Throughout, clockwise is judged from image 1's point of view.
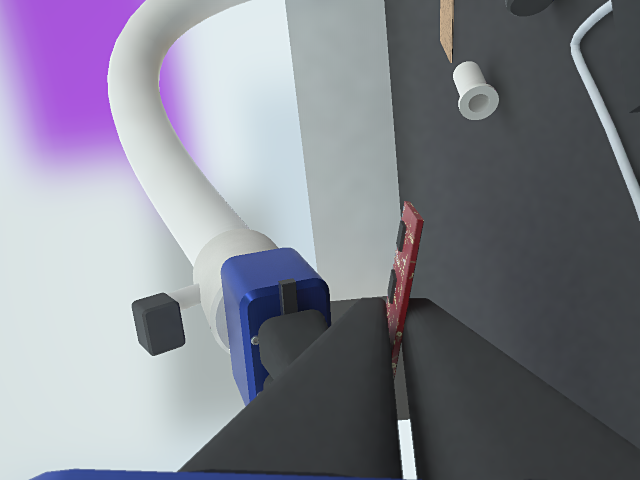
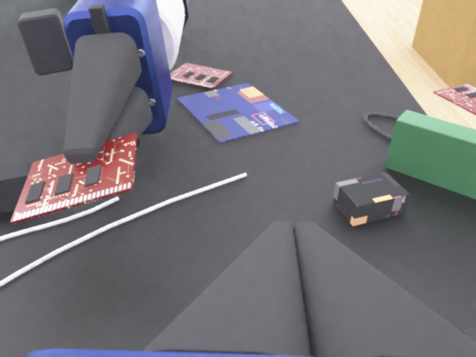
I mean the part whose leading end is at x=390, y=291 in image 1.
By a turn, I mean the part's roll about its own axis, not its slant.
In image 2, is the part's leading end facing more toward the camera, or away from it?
Toward

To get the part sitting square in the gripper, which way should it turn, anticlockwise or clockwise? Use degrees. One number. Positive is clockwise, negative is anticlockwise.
-10
